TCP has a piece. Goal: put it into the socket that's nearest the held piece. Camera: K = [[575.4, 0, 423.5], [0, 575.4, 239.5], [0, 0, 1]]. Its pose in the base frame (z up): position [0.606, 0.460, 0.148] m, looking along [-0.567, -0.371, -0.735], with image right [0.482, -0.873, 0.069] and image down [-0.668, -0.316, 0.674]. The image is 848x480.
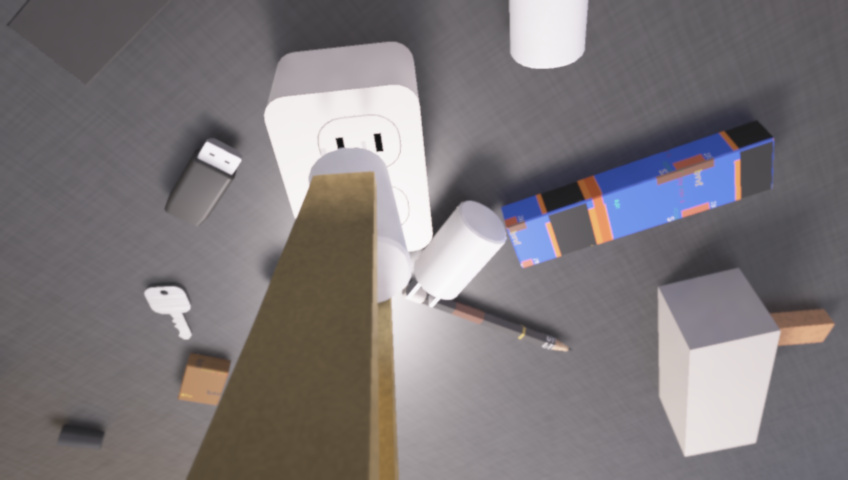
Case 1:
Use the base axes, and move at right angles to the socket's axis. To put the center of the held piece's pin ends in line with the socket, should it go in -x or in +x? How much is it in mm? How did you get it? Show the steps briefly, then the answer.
Move right ≈ 4.8 mm, along [0.38, -0.93, 0.00]
Move away from the camera ≈ 2.7 mm, along [-0.93, -0.38, 0.00]
x: 4.8 × 0.38 + 2.7 × -0.93 = -0.7 mm
=> 0.7 mm -x
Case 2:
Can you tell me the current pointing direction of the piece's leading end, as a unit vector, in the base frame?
[-0.05, 0.11, -0.99]
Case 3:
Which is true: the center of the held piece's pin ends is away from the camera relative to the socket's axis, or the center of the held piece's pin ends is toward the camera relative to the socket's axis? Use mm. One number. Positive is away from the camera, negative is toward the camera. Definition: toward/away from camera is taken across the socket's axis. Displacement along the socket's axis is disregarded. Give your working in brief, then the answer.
Leading end at [344, 152], socket at [359, 144]
Gap along the axis ≈ 9.0 mm
Pushed straight in, it lands at [345, 136]
Its miss has a component of 6.9 px toward the camera
Scale that way ≈ 2.55 px/mm
Offset = 6.9 / 2.55 = 2.7 mm
=> -2.7
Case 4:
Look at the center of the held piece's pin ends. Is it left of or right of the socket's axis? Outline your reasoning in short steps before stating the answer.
Leading end at [344, 152], socket at [359, 144]
Gap along the axis ≈ 9.0 mm
Pushed straight in, it lands at [345, 136]
Its miss has a component of 14.4 px left
Scale that way ≈ 3.02 px/mm
Offset = 14.4 / 3.02 = 4.8 mm
=> Left
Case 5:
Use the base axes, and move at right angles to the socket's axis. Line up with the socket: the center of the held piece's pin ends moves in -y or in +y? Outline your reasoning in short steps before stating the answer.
Move right ≈ 4.8 mm, along [0.38, -0.93, 0.00]
Move away from the camera ≈ 2.7 mm, along [-0.93, -0.38, 0.00]
y: 4.8 × -0.93 + 2.7 × -0.38 = -5.5 mm
=> -y
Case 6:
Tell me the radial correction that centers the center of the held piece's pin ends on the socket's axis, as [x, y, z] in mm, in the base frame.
[-0.7, -5.4, 0.0]
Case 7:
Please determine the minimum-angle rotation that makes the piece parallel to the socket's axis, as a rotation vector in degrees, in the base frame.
[-6, -3, 0]
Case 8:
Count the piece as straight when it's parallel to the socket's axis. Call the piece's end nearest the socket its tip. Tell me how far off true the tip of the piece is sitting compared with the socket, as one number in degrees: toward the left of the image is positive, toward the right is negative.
7°
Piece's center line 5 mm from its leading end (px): [346, 161]
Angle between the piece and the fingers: 11°
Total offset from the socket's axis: 5.5 mm
